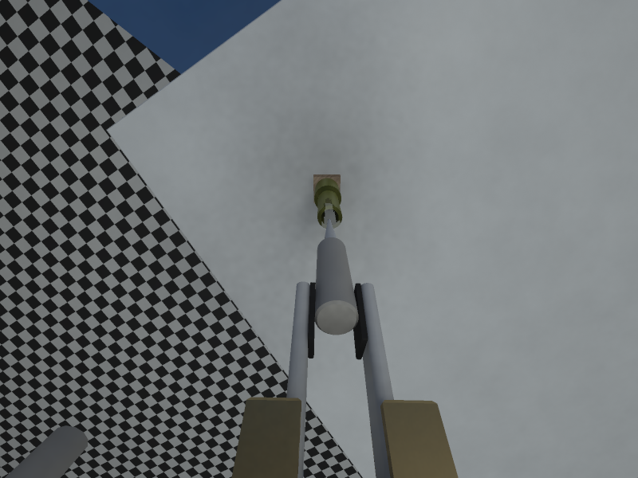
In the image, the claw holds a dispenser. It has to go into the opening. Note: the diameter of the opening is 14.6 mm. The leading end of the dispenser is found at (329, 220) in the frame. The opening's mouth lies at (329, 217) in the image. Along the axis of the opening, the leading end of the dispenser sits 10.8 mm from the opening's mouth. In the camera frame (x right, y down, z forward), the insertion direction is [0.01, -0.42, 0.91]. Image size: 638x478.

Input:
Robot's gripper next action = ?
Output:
Shift the dispenser 1.6 mm farther from the camera. Then guide it straight in.
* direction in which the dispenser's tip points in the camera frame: [0.02, -0.42, 0.91]
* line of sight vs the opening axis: 18.8°
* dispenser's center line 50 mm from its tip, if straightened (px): (331, 247)
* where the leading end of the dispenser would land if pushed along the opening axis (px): (328, 215)
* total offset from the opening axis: 1.8 mm
